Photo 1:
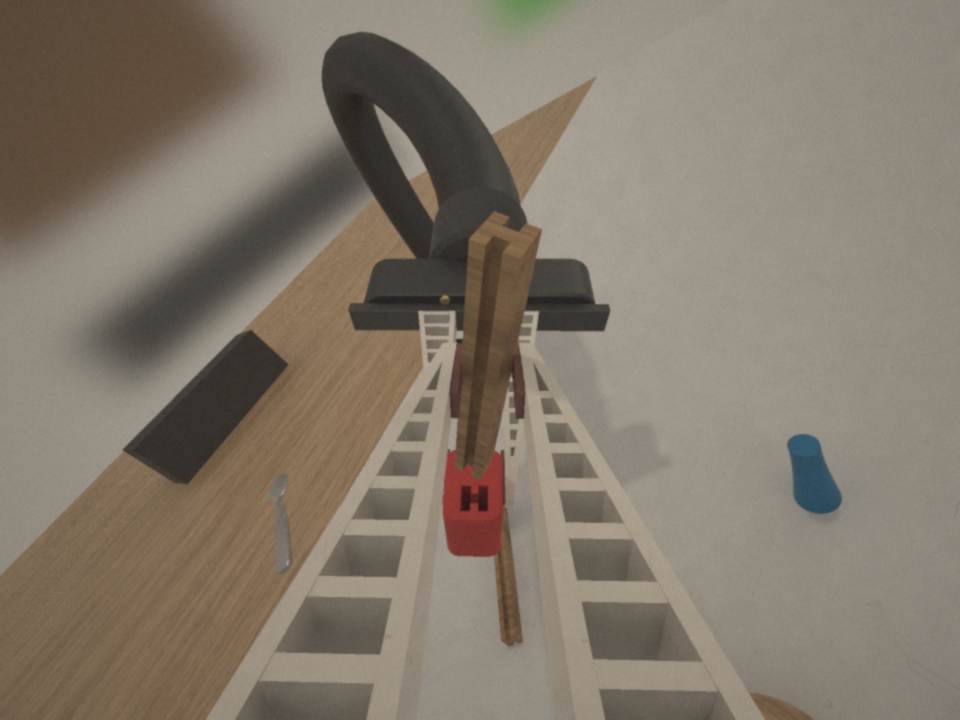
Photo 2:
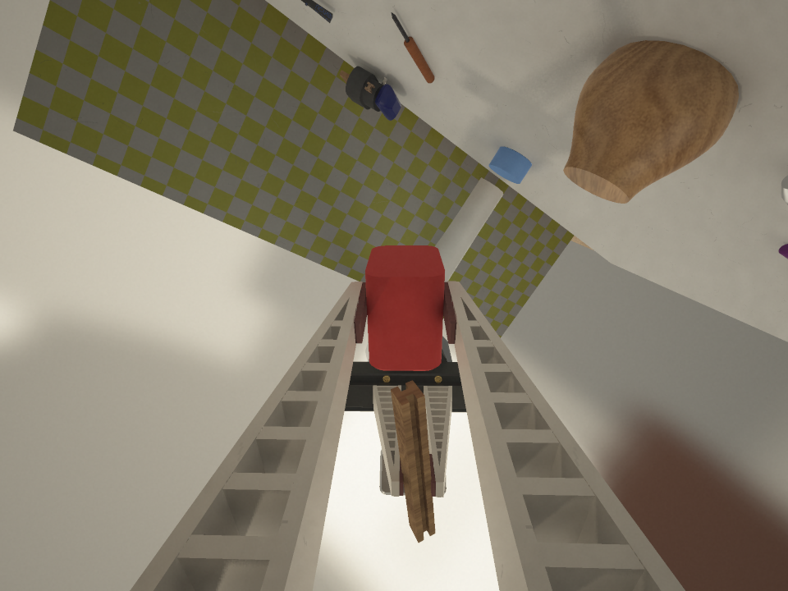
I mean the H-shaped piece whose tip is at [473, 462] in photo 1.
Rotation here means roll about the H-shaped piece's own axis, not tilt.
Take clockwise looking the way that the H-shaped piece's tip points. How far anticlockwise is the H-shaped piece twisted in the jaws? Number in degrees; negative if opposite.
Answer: -27
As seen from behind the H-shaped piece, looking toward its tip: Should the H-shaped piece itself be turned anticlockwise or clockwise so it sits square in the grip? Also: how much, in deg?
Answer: 27 deg anticlockwise
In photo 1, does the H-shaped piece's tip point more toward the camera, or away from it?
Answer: Away
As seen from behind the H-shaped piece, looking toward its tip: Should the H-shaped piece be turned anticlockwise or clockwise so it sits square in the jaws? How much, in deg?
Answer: 27 deg anticlockwise
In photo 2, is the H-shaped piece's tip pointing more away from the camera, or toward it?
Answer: Toward
